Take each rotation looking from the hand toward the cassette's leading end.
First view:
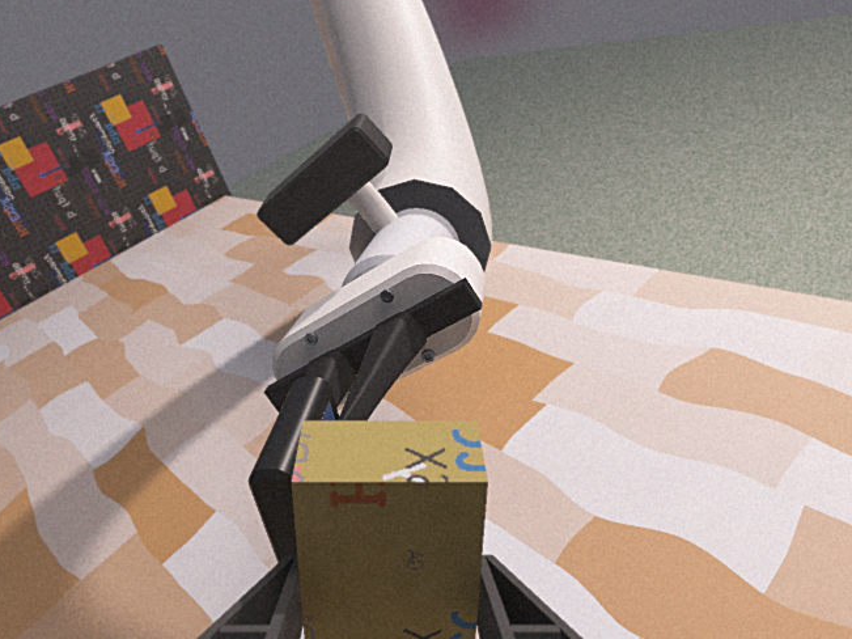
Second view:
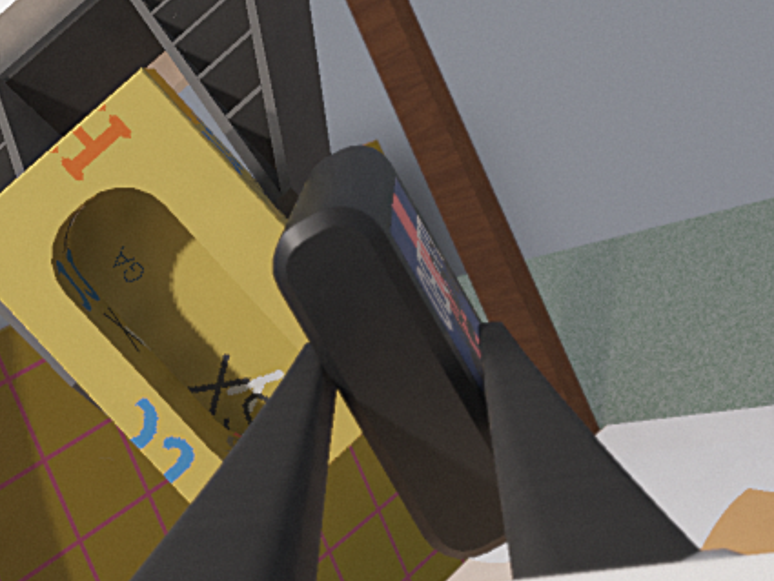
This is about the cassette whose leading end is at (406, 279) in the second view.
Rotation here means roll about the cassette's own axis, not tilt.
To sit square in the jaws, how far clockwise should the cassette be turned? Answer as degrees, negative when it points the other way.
23
